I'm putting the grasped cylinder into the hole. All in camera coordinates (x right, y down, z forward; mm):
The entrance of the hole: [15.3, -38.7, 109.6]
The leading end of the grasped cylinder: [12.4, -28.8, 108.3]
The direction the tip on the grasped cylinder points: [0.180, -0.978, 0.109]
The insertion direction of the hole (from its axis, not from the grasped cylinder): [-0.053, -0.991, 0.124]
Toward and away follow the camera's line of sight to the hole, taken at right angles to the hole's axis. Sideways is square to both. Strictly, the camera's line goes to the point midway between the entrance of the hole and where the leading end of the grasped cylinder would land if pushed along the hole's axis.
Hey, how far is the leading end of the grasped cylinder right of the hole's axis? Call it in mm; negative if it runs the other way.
-3.4

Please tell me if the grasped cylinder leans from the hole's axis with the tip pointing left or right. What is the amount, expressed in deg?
Right, 13°

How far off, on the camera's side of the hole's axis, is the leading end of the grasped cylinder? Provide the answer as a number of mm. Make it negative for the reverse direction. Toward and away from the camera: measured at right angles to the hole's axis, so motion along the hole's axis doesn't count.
0.6
